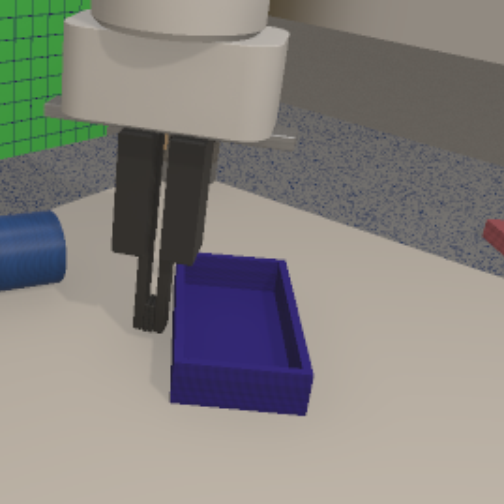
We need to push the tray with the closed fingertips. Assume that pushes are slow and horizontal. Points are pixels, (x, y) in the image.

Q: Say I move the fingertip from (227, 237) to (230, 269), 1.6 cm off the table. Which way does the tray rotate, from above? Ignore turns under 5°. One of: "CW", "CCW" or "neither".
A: neither
